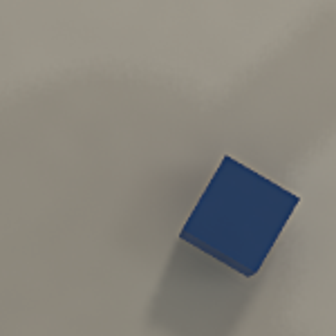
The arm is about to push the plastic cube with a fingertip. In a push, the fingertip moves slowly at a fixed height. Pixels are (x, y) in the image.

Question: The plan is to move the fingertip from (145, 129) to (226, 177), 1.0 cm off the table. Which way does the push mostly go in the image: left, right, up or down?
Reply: right

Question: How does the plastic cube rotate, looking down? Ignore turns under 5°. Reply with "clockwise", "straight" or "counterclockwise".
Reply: clockwise
